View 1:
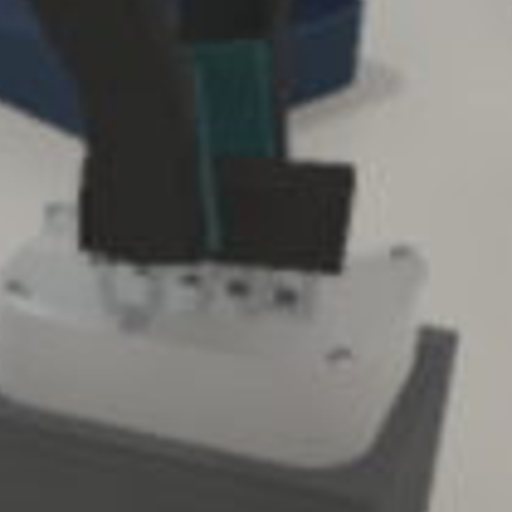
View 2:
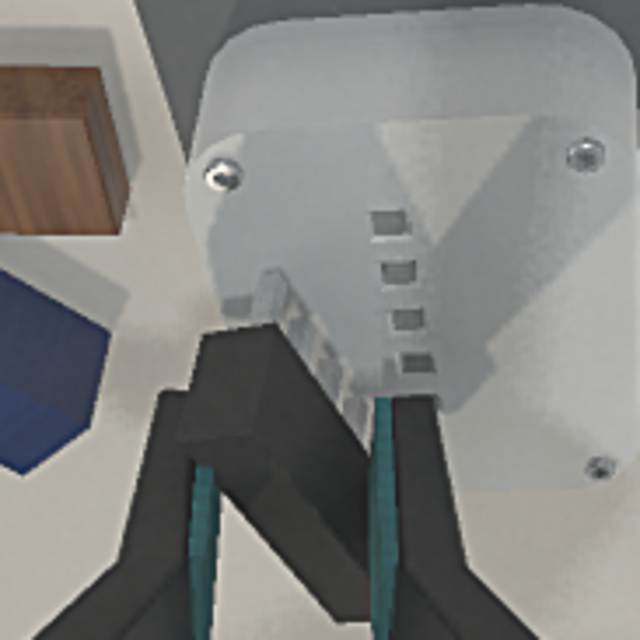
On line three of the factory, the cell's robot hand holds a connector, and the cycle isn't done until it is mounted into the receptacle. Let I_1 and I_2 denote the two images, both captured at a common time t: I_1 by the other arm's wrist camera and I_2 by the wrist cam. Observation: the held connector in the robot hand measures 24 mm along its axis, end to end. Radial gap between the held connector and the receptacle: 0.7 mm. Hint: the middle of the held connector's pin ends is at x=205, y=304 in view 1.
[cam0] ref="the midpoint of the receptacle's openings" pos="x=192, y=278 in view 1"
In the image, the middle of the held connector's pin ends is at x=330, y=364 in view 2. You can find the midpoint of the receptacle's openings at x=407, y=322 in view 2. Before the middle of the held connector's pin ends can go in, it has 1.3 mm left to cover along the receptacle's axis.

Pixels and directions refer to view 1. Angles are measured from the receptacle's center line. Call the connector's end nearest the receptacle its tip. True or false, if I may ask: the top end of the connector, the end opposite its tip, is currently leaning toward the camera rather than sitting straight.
True
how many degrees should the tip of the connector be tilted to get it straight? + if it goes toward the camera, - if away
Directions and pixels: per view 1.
+5°
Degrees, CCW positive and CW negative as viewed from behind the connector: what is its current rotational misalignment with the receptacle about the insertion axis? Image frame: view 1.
14°
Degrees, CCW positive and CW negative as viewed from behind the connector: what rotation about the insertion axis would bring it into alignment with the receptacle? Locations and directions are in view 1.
-14°
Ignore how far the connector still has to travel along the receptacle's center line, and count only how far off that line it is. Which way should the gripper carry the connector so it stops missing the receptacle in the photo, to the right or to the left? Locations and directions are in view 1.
It should carry it to the left.
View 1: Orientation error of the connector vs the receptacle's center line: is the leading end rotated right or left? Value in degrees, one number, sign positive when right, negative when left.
-1
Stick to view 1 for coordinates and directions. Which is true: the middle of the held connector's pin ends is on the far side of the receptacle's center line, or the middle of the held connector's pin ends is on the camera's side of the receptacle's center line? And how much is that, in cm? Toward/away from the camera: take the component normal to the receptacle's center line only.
1.1 cm to the camera's side
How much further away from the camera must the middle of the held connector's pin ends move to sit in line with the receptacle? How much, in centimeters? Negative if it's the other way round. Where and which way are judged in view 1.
1.1
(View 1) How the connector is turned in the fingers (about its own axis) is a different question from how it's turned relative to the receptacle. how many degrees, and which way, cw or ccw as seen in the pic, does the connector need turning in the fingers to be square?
26° cw
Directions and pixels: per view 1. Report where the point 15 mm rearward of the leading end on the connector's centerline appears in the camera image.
x=213, y=220
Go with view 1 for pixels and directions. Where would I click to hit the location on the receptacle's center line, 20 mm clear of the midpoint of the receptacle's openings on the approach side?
x=200, y=163
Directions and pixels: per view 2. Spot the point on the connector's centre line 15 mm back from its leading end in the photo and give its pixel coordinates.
x=311, y=469
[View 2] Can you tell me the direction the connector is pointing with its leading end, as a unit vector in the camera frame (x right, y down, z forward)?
[0.13, -0.83, 0.54]
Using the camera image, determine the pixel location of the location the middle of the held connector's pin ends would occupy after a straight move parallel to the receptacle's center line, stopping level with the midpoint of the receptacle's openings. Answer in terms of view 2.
x=331, y=355
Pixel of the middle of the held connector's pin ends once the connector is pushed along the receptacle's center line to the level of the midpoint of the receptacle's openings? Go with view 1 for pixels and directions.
x=204, y=311
